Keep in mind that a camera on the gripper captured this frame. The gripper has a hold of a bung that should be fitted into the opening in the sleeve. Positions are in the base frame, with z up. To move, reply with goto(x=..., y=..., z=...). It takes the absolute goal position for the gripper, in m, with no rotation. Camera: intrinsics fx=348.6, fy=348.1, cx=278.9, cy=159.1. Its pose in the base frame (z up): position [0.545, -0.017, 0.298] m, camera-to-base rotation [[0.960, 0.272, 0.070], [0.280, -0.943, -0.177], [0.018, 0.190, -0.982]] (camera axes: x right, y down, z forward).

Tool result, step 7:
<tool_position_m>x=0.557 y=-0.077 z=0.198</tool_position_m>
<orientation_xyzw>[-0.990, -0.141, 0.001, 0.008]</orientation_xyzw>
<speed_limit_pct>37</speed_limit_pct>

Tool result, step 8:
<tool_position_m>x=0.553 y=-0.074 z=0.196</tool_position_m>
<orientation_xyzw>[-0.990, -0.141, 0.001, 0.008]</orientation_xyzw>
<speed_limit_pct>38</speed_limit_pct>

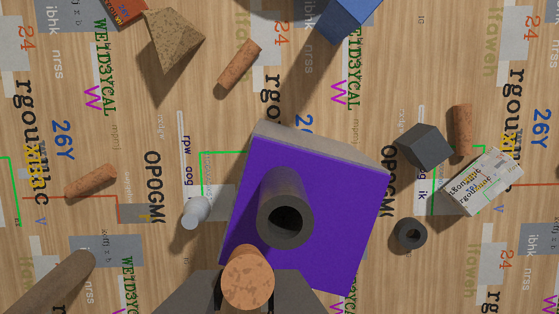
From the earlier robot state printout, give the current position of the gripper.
x=0.553 y=-0.074 z=0.196

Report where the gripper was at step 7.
x=0.557 y=-0.077 z=0.198

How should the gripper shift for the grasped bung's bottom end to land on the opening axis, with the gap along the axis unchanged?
goto(x=0.564, y=-0.058, z=0.196)

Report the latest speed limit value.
38%
